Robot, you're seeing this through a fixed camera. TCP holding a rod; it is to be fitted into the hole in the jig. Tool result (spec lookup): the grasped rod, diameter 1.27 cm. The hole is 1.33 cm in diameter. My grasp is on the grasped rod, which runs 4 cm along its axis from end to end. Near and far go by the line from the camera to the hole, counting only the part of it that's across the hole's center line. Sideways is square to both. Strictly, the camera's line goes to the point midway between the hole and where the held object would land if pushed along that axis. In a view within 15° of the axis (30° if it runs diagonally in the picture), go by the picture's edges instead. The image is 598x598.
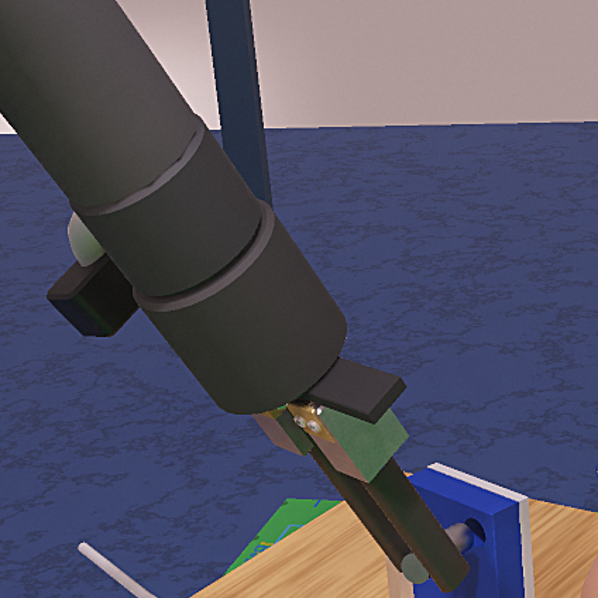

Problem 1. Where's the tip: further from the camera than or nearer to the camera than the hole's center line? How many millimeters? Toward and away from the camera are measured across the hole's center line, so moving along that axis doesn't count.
Nearer, 1.6 mm
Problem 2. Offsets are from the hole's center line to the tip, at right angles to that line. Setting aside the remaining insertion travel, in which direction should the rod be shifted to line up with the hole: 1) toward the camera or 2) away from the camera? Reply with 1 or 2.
2
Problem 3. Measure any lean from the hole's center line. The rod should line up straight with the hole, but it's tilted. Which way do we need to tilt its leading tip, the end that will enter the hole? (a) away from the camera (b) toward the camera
b
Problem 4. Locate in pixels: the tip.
(460, 537)
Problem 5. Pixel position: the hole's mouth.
(474, 532)
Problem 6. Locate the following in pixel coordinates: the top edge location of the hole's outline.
(468, 518)
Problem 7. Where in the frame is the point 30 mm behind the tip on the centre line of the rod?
(426, 560)
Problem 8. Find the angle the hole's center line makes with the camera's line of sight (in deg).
54°
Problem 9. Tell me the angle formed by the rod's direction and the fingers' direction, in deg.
56°
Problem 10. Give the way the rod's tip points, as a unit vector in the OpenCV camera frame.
[0.45, -0.20, 0.87]
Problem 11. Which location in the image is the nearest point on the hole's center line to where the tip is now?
(459, 539)
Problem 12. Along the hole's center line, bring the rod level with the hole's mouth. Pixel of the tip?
(475, 529)
